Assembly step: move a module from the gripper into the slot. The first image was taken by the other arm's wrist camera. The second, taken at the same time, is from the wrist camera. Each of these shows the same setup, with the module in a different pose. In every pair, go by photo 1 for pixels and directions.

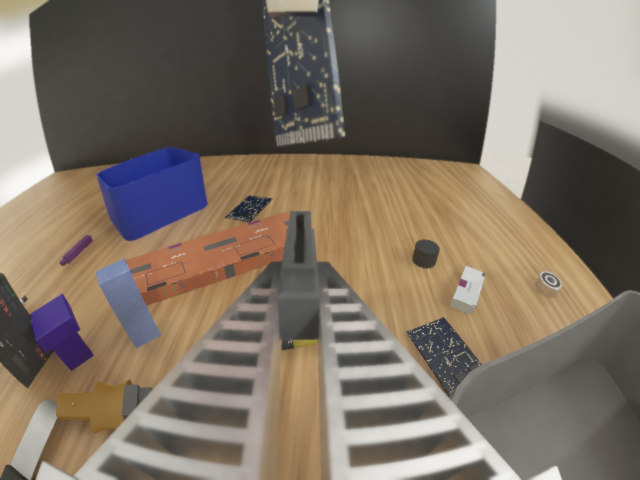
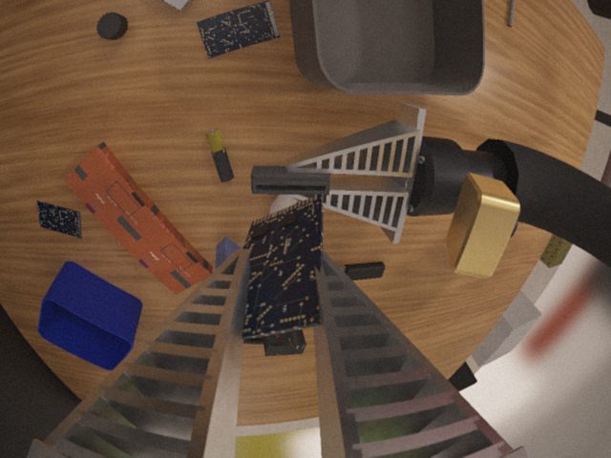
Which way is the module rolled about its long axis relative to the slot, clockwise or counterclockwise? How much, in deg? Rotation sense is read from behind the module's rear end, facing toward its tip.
counterclockwise, 30°
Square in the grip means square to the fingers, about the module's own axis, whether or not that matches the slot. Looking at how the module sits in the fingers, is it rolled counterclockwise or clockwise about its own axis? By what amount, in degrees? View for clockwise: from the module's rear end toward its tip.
counterclockwise, 30°
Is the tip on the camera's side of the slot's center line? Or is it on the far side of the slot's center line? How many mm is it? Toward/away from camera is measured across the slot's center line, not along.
far side, 2.7 mm
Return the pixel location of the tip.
(304, 143)

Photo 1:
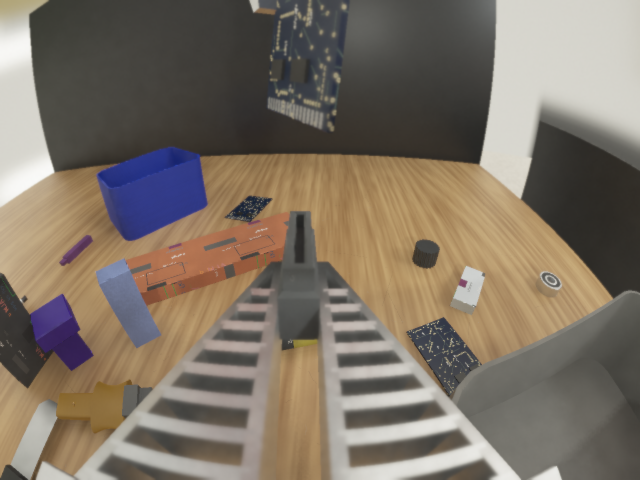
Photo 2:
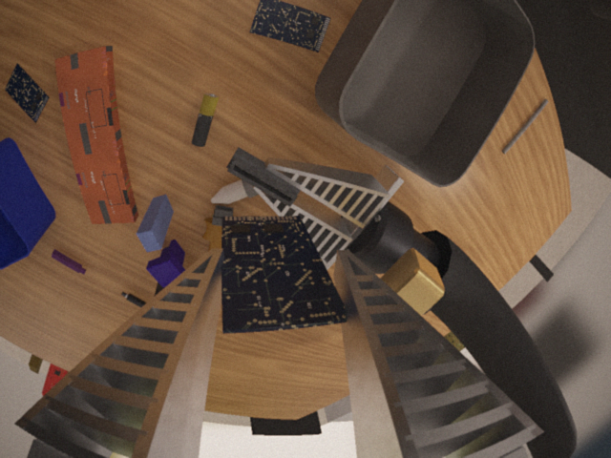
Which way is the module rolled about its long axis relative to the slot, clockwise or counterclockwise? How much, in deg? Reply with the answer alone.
counterclockwise, 28°
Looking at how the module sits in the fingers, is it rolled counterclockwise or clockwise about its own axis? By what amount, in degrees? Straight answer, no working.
clockwise, 4°
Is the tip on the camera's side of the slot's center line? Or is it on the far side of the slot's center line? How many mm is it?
camera's side, 3.1 mm
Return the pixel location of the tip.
(293, 118)

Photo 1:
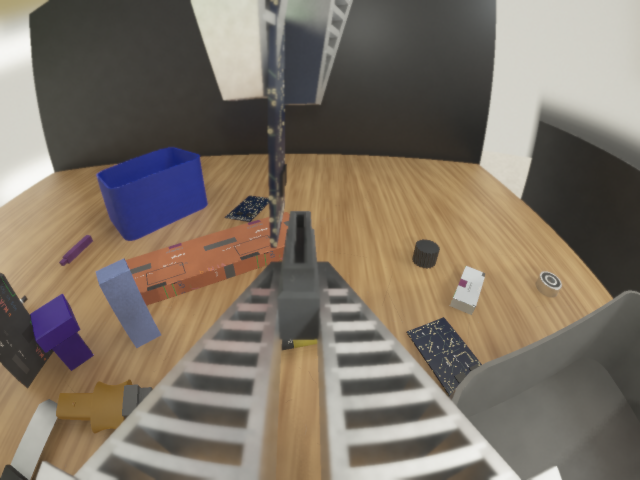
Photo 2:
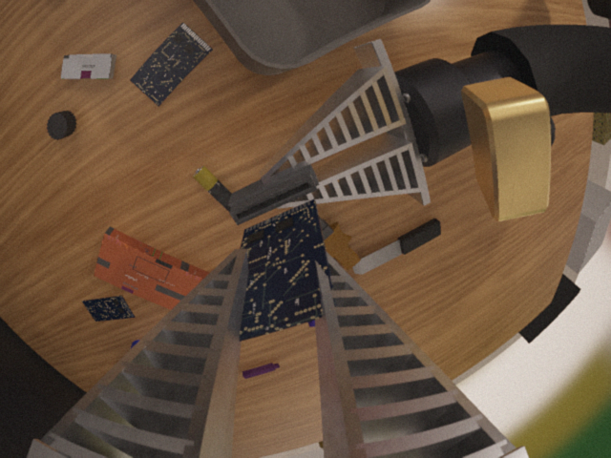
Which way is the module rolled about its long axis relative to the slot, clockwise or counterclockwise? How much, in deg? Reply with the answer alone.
0°
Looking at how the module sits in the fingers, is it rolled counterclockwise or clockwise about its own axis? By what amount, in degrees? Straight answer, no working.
counterclockwise, 27°
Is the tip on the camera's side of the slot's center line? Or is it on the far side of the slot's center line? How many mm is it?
camera's side, 0.1 mm
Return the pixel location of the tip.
(279, 223)

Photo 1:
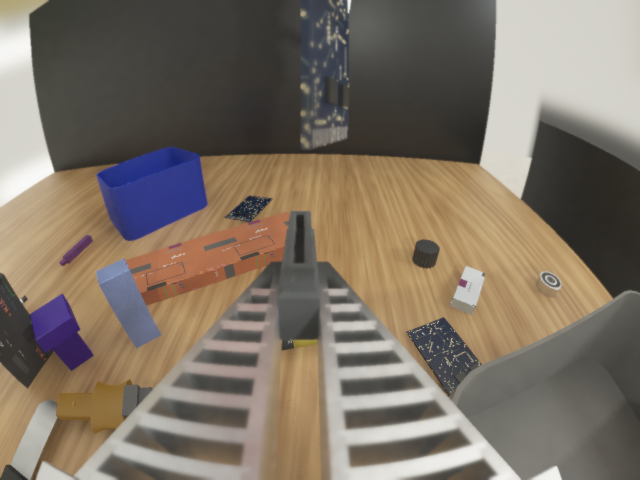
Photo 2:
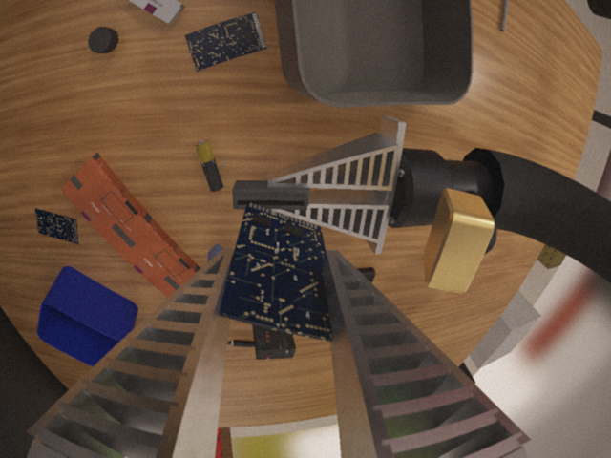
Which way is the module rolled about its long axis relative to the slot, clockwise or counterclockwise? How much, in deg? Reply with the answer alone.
clockwise, 20°
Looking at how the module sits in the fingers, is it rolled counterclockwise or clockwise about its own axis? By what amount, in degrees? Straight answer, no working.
clockwise, 20°
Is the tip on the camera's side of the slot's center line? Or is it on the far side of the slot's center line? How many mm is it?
camera's side, 8.0 mm
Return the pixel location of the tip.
(329, 143)

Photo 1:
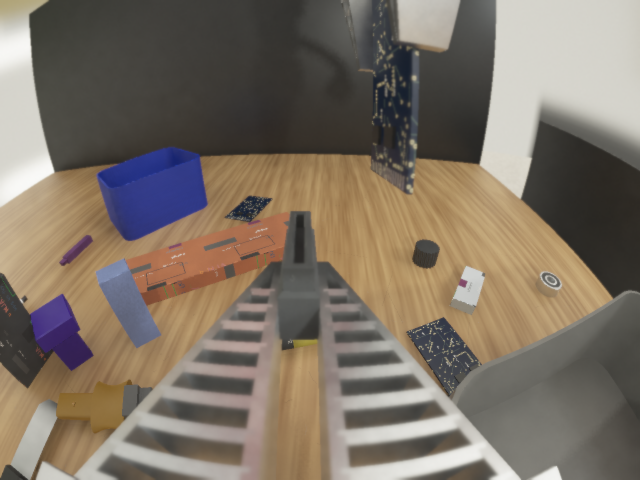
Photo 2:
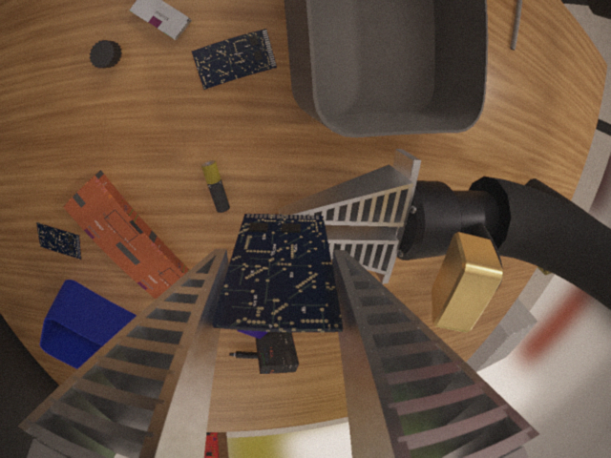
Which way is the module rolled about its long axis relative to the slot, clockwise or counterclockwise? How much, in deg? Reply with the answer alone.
counterclockwise, 1°
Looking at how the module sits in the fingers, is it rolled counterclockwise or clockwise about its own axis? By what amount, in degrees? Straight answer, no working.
0°
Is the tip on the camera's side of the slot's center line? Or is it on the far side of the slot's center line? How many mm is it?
far side, 4.2 mm
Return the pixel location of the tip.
(387, 179)
